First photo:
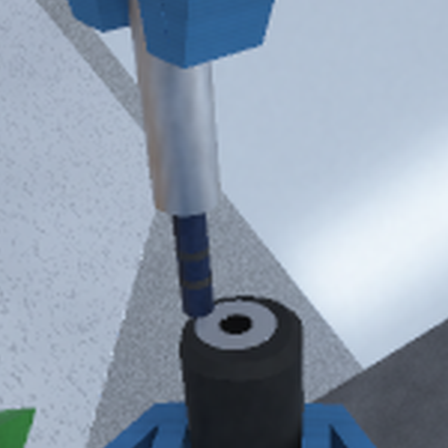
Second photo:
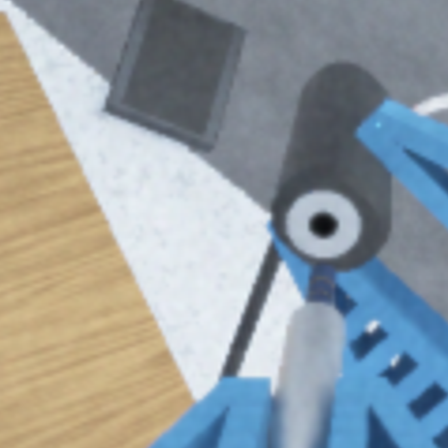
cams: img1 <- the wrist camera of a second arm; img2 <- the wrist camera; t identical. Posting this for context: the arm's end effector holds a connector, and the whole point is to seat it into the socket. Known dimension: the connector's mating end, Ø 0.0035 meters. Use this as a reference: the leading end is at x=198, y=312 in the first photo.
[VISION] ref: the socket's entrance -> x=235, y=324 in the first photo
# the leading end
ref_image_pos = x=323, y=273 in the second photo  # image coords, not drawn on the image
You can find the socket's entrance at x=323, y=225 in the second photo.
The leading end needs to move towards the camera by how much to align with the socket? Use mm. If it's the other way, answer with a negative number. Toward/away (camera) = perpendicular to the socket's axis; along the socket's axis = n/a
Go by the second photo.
4.9
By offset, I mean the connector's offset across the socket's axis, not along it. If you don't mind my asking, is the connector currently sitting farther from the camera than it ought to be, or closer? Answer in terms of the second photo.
farther
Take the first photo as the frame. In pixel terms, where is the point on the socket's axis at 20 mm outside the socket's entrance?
x=224, y=167
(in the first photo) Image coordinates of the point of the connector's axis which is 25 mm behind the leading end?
x=176, y=92
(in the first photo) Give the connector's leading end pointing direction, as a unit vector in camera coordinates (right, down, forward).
[-0.01, 0.78, 0.63]
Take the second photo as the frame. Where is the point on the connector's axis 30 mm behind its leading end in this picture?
x=305, y=403
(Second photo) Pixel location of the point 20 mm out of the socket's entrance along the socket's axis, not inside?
x=312, y=297
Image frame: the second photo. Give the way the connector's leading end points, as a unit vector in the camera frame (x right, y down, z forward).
[0.00, -0.45, 0.89]
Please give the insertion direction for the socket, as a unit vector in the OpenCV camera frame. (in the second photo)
[0.00, -0.45, 0.89]
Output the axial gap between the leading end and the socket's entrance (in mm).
4.3 mm
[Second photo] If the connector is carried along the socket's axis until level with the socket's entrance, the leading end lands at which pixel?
x=325, y=259
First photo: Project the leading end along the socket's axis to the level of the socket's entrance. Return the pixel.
x=202, y=342
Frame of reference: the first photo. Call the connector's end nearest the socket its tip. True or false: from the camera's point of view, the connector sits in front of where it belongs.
True
